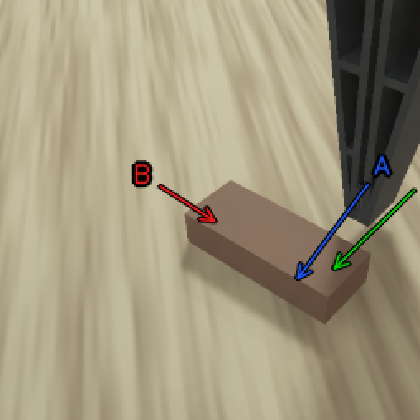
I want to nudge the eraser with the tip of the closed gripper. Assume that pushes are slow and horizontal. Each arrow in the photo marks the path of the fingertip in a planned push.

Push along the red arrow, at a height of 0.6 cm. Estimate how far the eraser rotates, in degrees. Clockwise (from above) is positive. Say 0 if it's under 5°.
0
